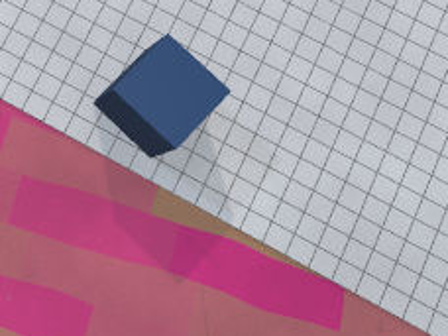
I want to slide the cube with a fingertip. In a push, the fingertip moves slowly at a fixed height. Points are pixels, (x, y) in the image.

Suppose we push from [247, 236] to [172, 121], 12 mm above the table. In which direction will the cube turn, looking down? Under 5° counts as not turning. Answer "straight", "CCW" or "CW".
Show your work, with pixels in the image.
In the image, it goes mostly up.
The center of mass is at [158, 97].
The push's line passes through the center of mass.
Pushing up, through the center of mass, slides it with almost no turn.
Answer: straight
